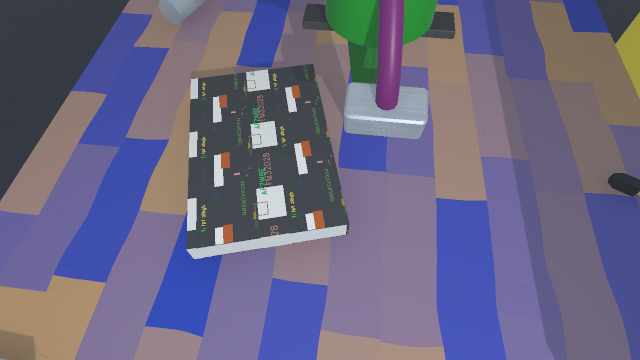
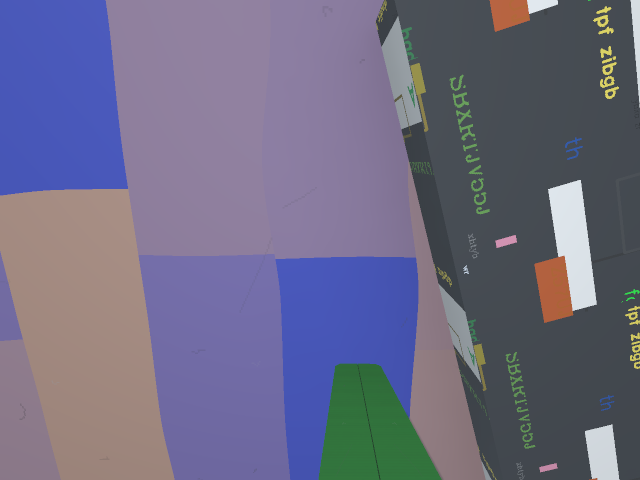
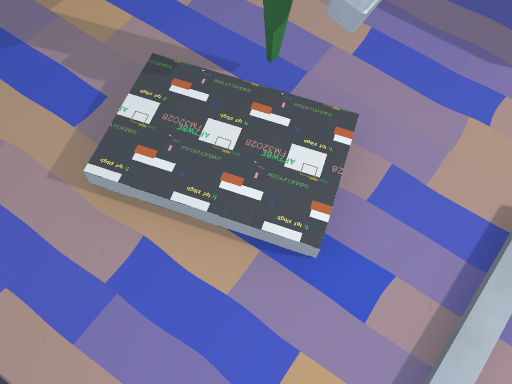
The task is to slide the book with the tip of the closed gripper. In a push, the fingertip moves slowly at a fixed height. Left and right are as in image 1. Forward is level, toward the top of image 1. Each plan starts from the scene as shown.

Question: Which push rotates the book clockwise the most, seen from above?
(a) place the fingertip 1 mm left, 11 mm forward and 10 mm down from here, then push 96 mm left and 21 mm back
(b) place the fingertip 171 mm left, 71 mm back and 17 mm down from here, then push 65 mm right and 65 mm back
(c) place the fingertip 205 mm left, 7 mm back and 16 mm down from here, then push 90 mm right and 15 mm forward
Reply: (c)

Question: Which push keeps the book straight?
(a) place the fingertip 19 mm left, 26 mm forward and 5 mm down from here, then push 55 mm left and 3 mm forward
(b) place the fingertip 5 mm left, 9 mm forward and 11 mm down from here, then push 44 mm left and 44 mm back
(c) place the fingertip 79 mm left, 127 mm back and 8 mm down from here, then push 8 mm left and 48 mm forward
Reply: (c)

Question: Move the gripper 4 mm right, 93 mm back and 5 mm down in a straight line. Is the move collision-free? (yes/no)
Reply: yes

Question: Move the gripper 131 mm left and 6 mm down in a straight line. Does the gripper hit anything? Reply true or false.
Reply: true

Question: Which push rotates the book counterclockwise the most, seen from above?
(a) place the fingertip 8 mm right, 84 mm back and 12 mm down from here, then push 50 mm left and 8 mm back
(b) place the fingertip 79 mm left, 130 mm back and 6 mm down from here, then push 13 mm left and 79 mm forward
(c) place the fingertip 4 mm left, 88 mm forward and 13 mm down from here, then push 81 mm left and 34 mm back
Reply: (c)

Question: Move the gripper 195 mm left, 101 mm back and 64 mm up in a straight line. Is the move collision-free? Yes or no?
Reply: Yes

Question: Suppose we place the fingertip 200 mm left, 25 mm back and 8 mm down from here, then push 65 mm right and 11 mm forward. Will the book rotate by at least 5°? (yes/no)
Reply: no

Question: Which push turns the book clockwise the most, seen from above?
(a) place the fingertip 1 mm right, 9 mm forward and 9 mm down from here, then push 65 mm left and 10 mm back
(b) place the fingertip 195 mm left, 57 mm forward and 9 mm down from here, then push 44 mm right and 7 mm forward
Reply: (b)

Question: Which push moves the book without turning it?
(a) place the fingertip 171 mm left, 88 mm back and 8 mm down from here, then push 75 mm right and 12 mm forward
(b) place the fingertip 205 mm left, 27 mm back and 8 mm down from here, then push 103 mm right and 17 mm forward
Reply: (b)

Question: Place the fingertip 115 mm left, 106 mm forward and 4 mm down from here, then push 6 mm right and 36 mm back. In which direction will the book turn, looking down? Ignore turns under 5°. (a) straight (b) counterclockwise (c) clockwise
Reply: a
